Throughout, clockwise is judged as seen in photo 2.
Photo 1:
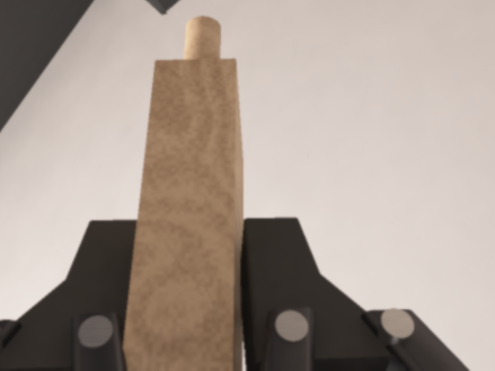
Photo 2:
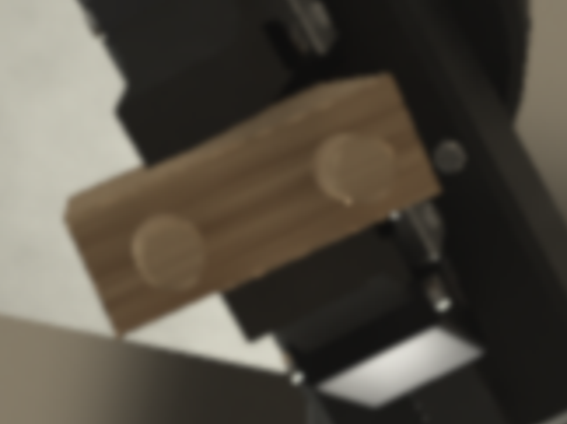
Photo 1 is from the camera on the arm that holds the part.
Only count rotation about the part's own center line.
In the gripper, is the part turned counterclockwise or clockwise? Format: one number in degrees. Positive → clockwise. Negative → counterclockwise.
6
